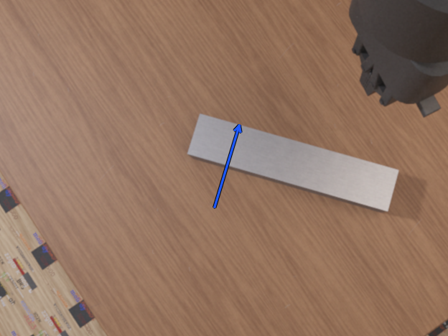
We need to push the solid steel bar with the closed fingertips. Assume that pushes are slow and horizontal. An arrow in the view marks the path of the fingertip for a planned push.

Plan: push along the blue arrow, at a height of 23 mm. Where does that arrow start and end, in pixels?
From (214, 207) to (239, 125)

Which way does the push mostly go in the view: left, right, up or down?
up

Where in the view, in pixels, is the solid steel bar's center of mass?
(292, 164)

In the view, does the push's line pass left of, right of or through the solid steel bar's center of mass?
Left of it

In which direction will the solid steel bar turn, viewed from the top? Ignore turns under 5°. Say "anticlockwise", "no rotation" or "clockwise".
clockwise
